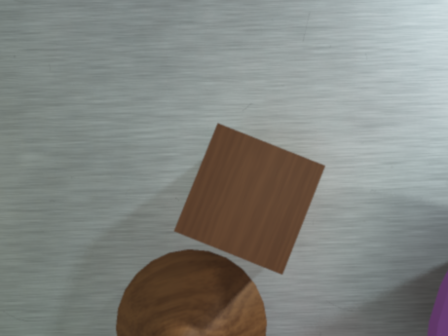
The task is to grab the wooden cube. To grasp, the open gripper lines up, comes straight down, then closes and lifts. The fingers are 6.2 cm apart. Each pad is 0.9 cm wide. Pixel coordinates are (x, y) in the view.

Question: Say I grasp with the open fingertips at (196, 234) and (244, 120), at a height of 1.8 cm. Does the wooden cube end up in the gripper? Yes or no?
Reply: Yes
